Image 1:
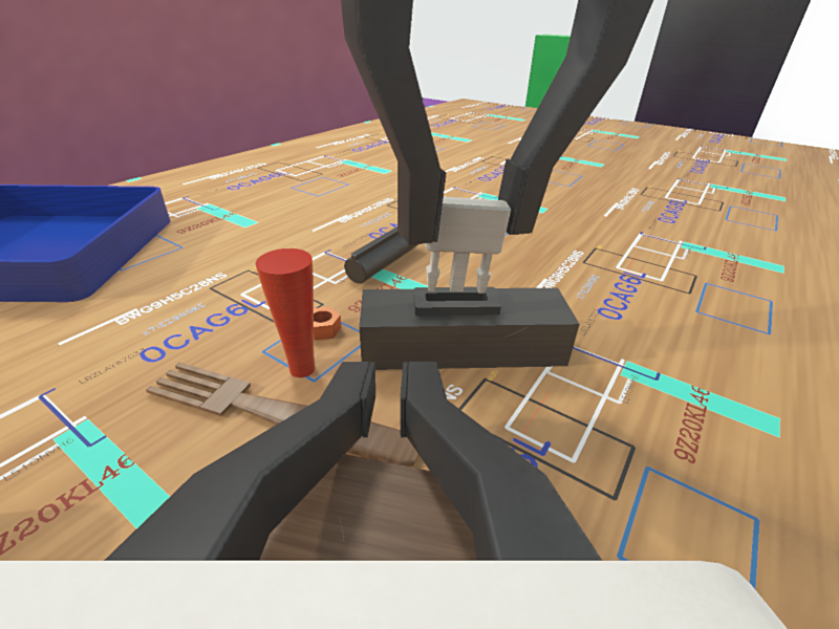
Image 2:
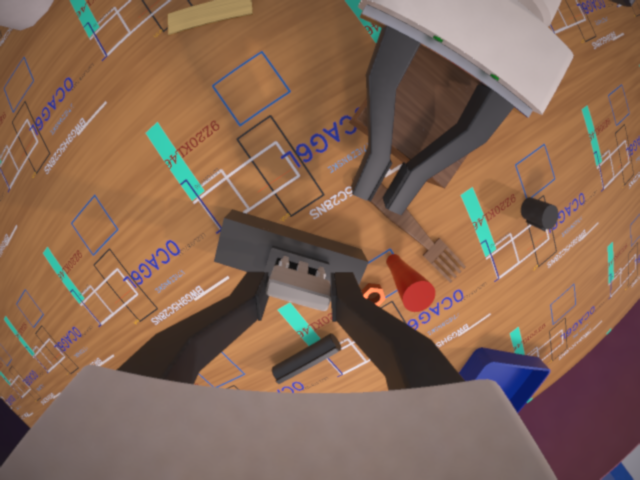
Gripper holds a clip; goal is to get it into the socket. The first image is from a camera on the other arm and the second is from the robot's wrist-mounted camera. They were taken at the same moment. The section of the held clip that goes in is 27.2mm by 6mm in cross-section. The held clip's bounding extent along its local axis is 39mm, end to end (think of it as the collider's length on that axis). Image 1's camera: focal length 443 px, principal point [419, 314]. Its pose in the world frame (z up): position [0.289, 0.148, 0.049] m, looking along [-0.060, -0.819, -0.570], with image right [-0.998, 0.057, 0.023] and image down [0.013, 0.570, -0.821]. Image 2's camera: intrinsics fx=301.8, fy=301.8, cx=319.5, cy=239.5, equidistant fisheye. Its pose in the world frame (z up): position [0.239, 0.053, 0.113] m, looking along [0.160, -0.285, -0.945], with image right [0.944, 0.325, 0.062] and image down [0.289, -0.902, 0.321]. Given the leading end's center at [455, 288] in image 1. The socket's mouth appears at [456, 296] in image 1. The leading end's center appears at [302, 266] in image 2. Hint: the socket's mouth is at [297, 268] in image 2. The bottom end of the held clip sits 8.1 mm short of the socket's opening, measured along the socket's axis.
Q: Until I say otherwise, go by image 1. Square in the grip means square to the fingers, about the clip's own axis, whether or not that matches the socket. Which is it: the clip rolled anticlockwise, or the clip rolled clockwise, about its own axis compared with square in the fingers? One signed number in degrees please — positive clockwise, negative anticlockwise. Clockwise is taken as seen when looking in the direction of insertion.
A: 18
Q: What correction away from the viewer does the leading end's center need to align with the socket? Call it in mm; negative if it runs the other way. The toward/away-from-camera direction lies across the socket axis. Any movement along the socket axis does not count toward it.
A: 6.1
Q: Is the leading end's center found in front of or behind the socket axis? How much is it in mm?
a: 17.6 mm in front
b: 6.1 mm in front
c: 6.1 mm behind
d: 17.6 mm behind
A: b
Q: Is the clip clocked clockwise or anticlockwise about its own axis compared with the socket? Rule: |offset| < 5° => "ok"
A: ok
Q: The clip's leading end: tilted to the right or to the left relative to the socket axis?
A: Left
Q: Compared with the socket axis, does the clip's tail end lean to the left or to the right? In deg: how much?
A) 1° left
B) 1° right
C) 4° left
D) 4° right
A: D
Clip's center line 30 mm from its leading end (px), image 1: [466, 223]
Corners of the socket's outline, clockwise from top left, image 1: [424, 292], [485, 292], [488, 300], [425, 301]
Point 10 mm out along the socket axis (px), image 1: [458, 277]
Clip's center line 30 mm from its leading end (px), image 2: [299, 288]
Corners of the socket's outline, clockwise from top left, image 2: [276, 257], [320, 269], [316, 279], [273, 267]
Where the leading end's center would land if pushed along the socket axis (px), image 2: [302, 260]
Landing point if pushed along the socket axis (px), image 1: [454, 303]
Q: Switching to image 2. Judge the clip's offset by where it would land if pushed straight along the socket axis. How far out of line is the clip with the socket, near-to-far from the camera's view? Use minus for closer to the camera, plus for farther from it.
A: -5.1 mm
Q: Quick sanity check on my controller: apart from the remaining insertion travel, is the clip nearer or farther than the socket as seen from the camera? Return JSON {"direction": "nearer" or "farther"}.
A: {"direction": "nearer"}
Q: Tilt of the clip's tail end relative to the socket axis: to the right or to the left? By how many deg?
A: Left, 4°
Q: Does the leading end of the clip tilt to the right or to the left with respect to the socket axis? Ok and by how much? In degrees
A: Right, 4°
